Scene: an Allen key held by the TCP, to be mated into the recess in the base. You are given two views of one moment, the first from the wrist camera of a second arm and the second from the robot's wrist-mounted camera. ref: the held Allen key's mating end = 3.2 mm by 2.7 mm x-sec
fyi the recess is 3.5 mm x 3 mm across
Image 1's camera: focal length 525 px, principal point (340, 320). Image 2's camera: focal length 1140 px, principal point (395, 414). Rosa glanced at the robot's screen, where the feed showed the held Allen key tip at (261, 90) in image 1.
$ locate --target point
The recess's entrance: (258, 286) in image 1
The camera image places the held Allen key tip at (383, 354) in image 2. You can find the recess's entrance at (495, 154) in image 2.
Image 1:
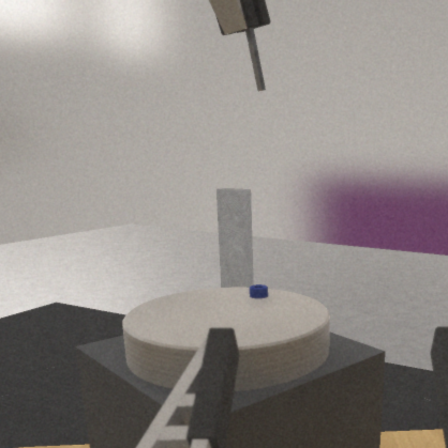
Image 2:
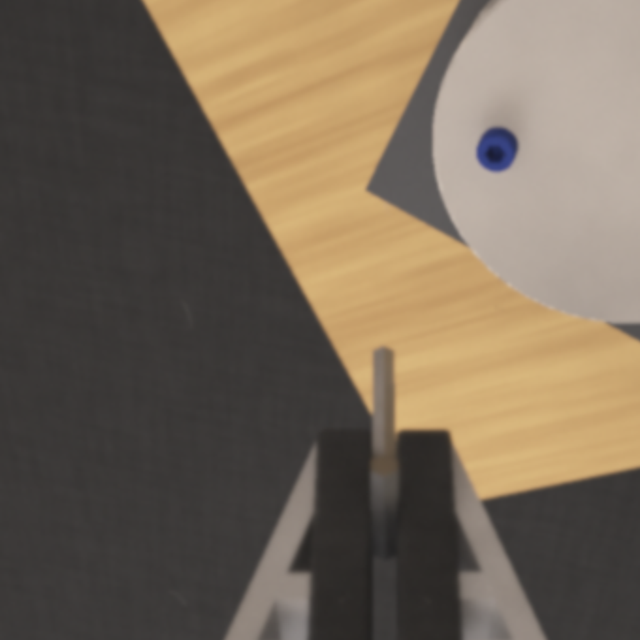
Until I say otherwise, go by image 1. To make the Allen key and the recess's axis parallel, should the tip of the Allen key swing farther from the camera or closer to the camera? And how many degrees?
11 deg closer
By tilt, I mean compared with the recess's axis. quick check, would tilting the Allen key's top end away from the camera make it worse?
no
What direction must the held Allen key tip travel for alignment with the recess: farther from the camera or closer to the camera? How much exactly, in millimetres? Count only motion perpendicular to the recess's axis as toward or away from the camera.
1.4 mm closer
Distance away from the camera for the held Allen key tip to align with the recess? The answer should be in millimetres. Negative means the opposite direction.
-1.4
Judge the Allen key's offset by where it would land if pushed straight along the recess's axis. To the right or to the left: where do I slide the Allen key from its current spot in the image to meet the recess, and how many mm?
To the left, 2.7 mm
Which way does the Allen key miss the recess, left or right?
right
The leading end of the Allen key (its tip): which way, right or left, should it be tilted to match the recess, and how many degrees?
Left, 11°
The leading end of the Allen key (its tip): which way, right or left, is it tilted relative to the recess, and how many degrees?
Right, 11°
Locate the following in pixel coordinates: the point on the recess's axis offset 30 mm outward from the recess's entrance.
(256, 206)
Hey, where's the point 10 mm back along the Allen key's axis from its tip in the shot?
(255, 58)
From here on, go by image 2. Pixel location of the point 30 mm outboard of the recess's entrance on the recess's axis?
(461, 231)
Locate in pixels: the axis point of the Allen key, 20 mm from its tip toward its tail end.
(384, 462)
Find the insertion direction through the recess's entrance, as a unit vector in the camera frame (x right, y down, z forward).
[0.24, -0.58, 0.78]
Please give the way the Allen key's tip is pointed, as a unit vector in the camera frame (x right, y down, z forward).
[-0.01, -0.66, 0.75]
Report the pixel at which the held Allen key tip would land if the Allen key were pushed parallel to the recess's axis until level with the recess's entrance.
(481, 143)
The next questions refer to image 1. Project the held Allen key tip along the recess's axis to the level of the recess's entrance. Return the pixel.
(265, 285)
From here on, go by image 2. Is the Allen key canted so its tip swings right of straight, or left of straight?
Left
